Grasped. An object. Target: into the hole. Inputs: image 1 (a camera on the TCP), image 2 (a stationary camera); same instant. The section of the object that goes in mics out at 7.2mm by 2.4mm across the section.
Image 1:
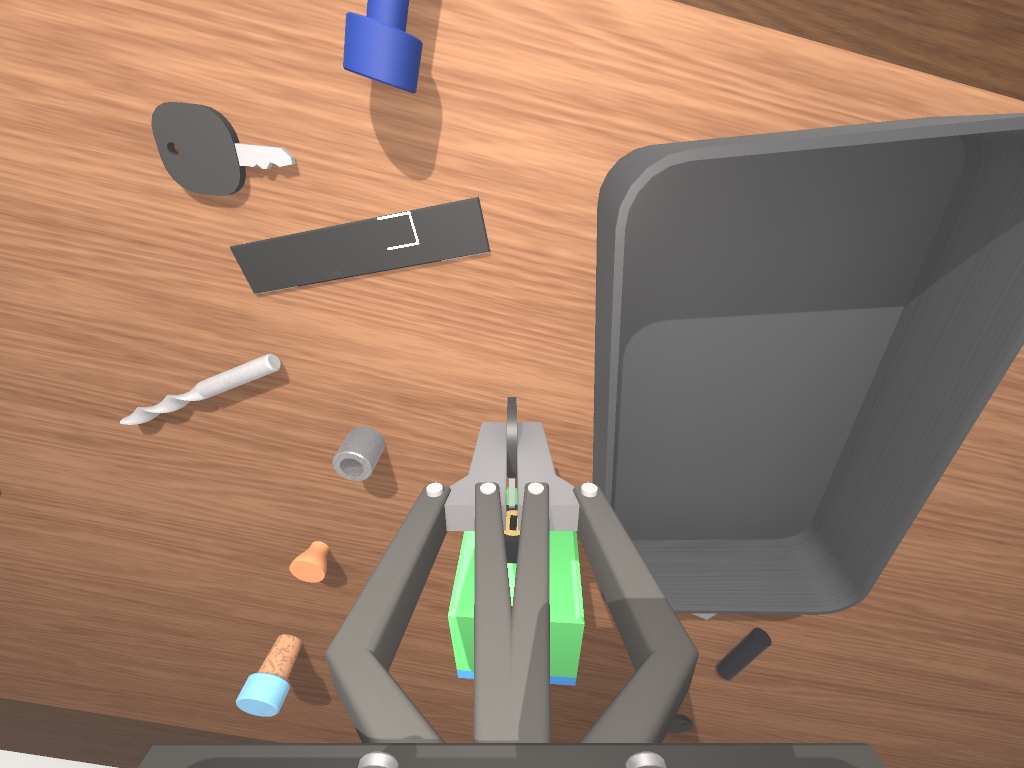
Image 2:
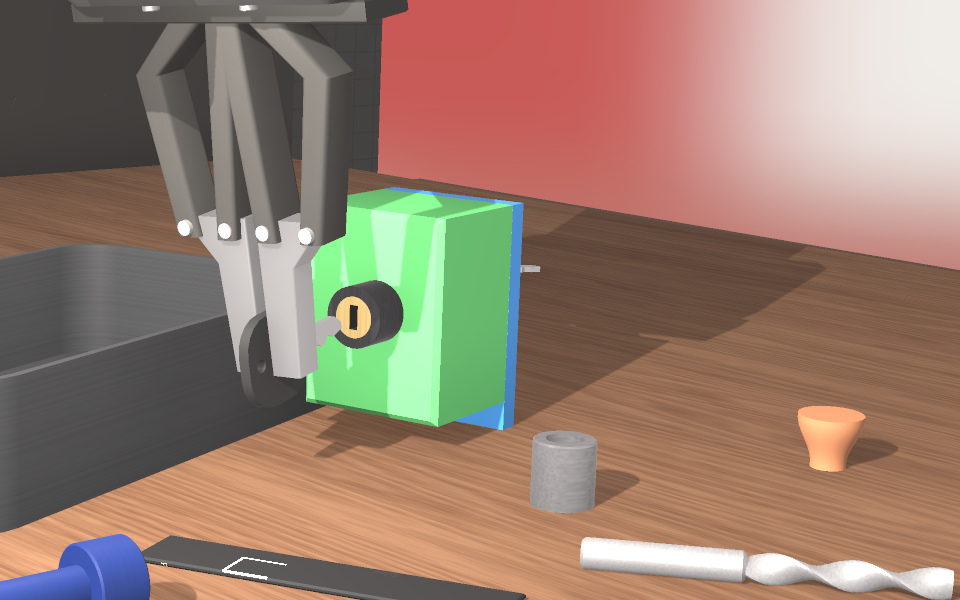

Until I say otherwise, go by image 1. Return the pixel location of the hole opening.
(513, 522)

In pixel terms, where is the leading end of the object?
(511, 506)

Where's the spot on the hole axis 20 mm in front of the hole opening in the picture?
(512, 488)

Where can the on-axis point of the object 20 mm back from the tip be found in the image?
(511, 465)

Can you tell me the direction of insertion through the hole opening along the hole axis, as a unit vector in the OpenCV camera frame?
[0.01, 0.85, 0.52]

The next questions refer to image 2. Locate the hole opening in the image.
(353, 317)

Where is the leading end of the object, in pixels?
(338, 324)

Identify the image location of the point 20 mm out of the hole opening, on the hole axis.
(316, 327)

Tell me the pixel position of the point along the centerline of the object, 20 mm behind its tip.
(299, 344)

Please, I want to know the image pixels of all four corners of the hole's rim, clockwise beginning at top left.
(349, 304), (357, 305), (357, 330), (349, 329)

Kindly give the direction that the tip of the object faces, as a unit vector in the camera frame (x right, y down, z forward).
[0.51, -0.28, 0.81]

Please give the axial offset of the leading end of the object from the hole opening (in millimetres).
9.1

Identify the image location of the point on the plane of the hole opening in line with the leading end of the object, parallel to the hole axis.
(354, 320)

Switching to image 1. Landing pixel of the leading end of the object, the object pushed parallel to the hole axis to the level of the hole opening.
(512, 521)

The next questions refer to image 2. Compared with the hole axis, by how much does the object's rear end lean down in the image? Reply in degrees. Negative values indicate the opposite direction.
7

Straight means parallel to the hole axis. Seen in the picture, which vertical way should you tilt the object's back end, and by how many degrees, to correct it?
Up, 7°

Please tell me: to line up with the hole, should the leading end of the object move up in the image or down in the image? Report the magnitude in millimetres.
0.9 mm up

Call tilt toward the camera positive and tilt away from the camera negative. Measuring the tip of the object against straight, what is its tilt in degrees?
+3°

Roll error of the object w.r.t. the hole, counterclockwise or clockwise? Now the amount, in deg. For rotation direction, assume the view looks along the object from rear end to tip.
4° counterclockwise

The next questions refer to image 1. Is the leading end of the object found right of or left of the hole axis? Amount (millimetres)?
0.5 mm left

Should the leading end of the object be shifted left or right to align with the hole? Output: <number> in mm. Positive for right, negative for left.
0.5
